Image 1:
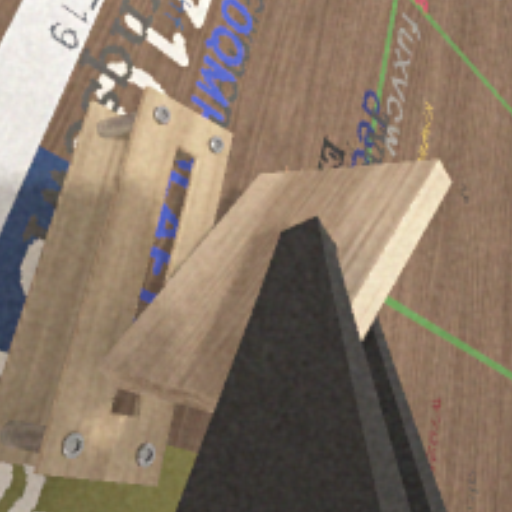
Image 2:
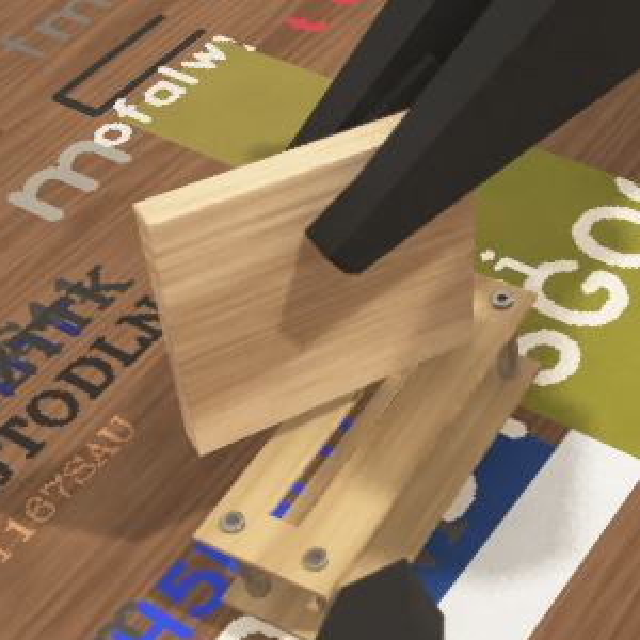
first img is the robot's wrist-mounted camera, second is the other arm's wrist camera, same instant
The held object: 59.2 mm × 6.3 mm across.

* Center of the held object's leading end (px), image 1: (194, 268)
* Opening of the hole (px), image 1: (159, 272)
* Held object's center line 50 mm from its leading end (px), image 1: (361, 277)
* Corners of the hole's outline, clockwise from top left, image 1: (178, 146), (198, 156), (136, 417), (111, 412)
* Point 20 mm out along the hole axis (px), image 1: (220, 269)
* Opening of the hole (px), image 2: (366, 406)
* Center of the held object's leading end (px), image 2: (335, 385)
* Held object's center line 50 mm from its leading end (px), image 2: (314, 179)
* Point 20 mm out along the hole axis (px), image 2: (351, 337)
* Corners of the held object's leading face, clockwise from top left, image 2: (186, 434), (456, 321), (472, 340), (200, 457)
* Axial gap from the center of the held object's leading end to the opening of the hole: 6 mm
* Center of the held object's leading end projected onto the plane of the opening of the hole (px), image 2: (340, 405)
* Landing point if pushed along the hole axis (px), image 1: (177, 269)
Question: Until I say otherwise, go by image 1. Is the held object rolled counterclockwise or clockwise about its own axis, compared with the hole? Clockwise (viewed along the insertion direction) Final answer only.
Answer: Clockwise
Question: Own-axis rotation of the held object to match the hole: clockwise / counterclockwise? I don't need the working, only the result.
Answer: Counterclockwise
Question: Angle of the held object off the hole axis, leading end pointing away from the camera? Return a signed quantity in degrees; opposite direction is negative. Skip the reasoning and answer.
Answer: 5
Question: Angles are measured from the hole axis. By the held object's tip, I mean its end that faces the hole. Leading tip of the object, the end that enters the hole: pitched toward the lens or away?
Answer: Away
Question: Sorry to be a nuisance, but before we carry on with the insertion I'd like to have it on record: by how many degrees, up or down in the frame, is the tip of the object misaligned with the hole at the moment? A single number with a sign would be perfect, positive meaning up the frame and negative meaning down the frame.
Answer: +3°
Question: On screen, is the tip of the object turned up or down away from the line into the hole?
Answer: up
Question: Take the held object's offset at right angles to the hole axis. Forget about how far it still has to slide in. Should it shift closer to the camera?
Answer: Yes
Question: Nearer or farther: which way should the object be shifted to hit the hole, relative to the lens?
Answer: Nearer
